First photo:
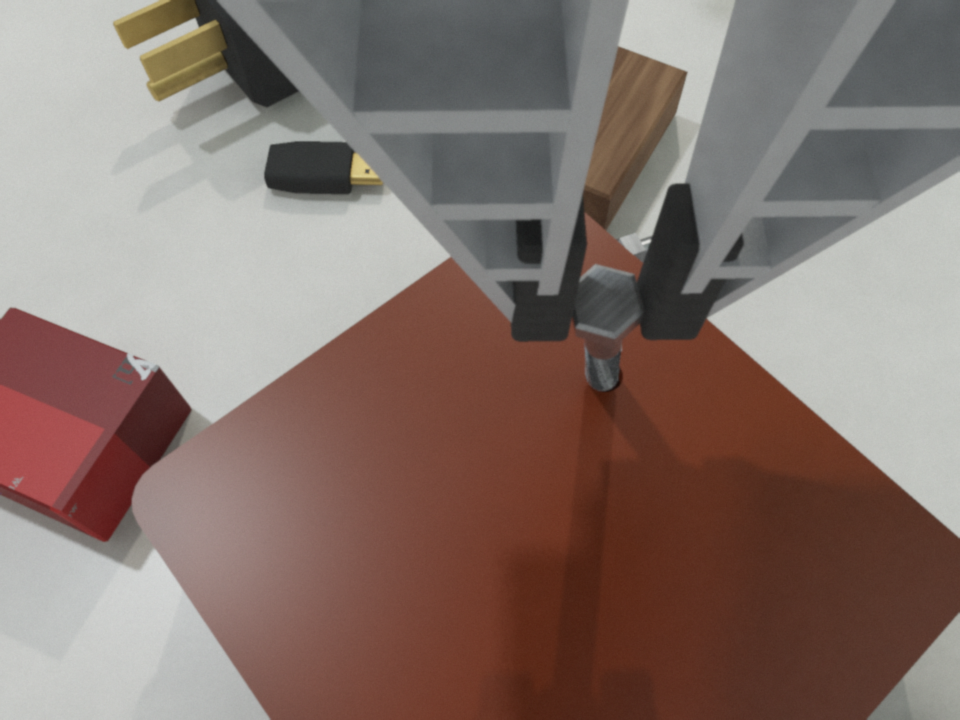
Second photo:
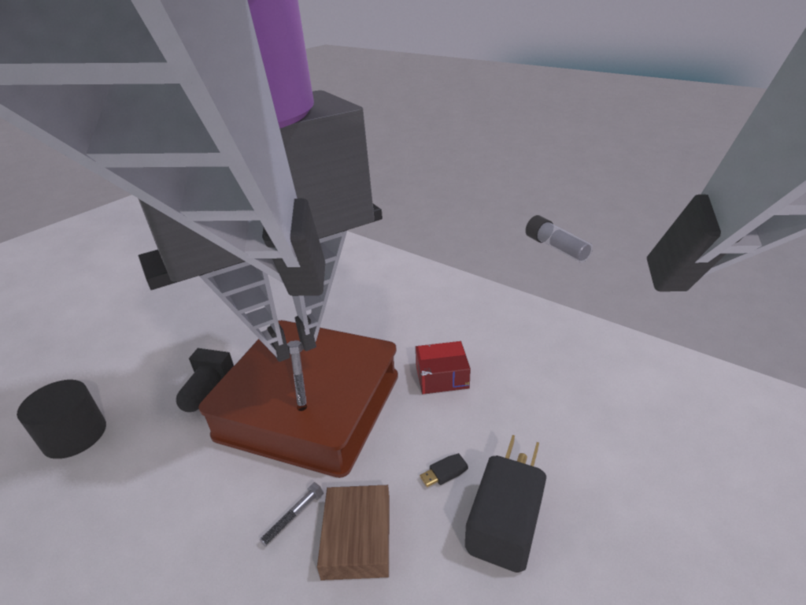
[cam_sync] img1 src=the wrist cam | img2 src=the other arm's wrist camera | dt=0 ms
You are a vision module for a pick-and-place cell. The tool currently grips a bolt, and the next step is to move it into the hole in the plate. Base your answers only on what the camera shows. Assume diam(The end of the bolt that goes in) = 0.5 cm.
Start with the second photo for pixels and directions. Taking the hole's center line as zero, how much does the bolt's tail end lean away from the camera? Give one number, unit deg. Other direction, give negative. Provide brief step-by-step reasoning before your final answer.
If it were straight, the bolt would be seen about 45° from end-on
It's seen about 59° from end-on
Its tail end leans 59 - 45 = 14° farther from the camera, so its lower end points closer to the camera
Final answer: 14

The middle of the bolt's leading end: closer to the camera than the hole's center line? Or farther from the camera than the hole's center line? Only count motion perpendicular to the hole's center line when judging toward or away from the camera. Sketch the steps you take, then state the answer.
The second photo: lower end at (302, 403), hole at (301, 407)
The first photo: lower end at (602, 375), hole at (604, 375)
Let g be the gap along the axis, d the offset away from the second photo's camera, and s the offset to the right in the second photo
s ≈ 0.5 mm
In the second photo it looks 1.9 mm out along the axis: 0.7 g + 0.71 d = 1.9
In the first photo it looks -0.2 mm out along the axis: 0.47 g - 0.88 d - 0.1 s = -0.2
Solving: g = 1.6 mm, d = 1.1 mm
Final answer: Farther

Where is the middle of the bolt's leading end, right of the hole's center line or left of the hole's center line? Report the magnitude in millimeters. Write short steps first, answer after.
Lower end at (302, 403), hole at (301, 407)
Gap along the axis ≈ 1.7 mm
Pushed straight in, it lands at (302, 405)
Its miss has a component of 0.8 px right
Scale that way ≈ 1.86 px/mm
Offset = 0.8 / 1.86 = 0.4 mm
Final answer: Right, 0.4 mm
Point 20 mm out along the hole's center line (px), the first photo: (623, 308)
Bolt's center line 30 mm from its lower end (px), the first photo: (604, 317)
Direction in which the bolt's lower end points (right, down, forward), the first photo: [0.13, 0.25, 0.96]
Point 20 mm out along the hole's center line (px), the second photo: (295, 381)
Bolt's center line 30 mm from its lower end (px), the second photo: (295, 354)
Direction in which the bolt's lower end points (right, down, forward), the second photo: [0.04, 0.93, 0.36]
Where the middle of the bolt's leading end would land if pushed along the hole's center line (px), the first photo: (600, 380)
